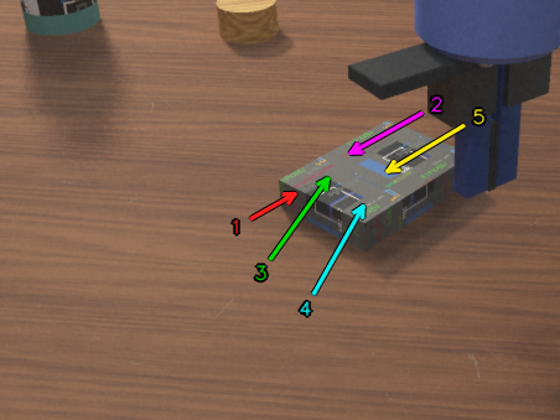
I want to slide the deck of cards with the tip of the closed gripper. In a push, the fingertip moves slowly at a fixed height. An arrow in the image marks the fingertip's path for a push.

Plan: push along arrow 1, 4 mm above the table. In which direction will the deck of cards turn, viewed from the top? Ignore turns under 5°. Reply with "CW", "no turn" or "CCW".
CW
